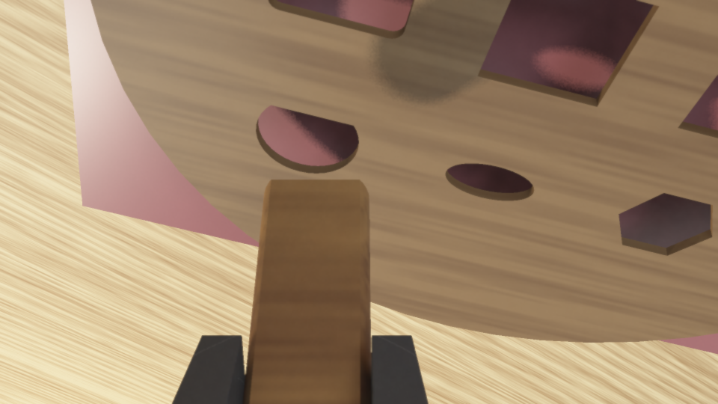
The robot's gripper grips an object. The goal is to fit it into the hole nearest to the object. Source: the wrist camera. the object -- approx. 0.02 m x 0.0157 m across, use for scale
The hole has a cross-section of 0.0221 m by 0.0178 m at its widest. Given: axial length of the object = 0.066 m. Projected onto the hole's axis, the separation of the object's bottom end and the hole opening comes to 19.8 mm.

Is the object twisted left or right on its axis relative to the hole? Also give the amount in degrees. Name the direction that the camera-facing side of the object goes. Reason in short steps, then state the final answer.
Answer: Across its tip, its midline runs from (268, 196) to (365, 196)
Matched to the hole, that would run from (268, 190) to (364, 203)
So it's rolled about 12° left
So: 12° left
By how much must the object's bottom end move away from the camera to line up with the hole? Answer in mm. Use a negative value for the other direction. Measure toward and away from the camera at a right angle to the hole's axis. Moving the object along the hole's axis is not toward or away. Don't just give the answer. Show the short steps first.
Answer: Tip at (316, 196), hole at (307, 137)
Gap along the axis ≈ 19.8 mm
Pushed straight in, it lands at (332, 125)
Its miss has a component of 18.0 px towards the camera
Scale that way ≈ 3.38 px/mm
Offset = 18.0 / 3.38 = 5.3 mm
So: 5.3
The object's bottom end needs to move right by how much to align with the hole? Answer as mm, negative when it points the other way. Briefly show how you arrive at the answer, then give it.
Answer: Tip at (316, 196), hole at (307, 137)
Gap along the axis ≈ 19.8 mm
Pushed straight in, it lands at (332, 125)
Its miss has a component of 21.7 px right
Scale that way ≈ 4.79 px/mm
Offset = 21.7 / 4.79 = 4.5 mm
So: -4.5
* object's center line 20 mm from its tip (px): (312, 283)
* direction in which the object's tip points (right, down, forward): [0.00, -0.76, 0.65]
